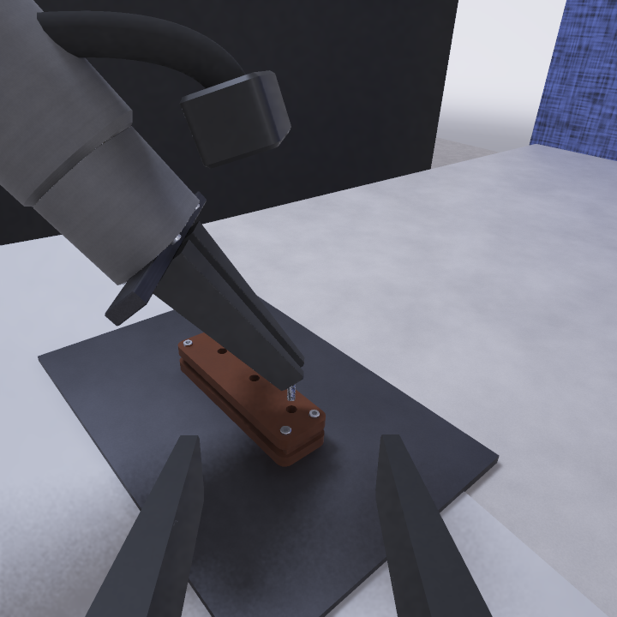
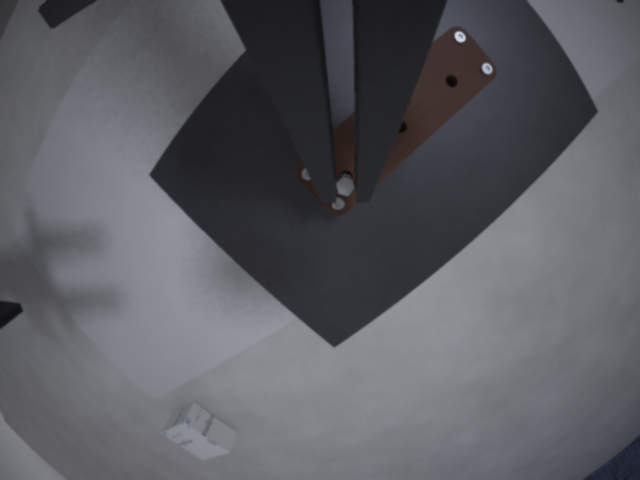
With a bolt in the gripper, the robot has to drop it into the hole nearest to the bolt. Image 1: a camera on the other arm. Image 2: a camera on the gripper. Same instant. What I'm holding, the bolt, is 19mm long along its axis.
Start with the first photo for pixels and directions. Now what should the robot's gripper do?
It's lined up and straight, so push it straight in.
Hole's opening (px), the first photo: (291, 409)
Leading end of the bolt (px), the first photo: (291, 398)
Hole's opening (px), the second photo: (346, 176)
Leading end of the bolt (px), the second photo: (345, 178)
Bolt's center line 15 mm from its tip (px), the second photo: (345, 184)
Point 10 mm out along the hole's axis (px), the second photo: (346, 180)
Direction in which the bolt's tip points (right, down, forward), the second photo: [0.08, -0.34, 0.94]
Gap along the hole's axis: 7.0 mm
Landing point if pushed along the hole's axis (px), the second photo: (345, 176)
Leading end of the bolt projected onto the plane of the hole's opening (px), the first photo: (290, 409)
